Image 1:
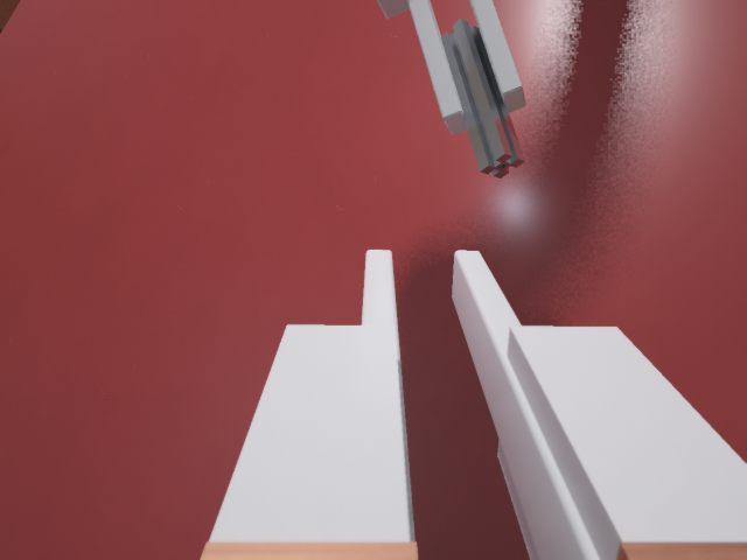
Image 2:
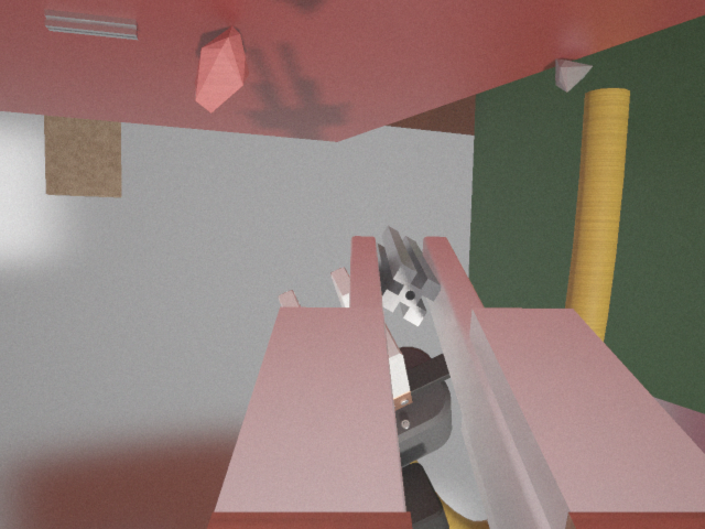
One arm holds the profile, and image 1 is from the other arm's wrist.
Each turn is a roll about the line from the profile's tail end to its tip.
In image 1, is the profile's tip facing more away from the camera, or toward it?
toward

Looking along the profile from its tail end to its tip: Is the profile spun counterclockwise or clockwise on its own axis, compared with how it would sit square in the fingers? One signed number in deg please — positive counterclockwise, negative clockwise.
-29

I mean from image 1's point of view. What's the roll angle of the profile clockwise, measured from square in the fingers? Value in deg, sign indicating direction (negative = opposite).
-29

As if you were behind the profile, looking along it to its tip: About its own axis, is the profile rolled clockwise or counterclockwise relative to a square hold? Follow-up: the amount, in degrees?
clockwise, 29°
